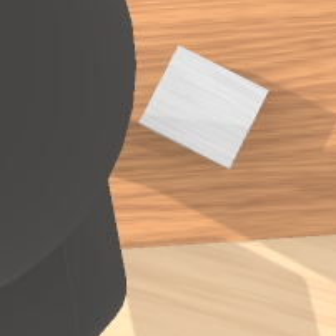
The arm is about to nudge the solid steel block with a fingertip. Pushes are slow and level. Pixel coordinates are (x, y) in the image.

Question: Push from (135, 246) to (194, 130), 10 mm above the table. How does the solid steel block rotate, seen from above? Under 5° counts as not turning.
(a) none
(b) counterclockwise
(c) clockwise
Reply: a

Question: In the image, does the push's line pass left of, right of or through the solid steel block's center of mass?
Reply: Through it

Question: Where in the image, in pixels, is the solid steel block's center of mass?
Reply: (204, 109)

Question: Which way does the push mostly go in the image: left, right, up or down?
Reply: up
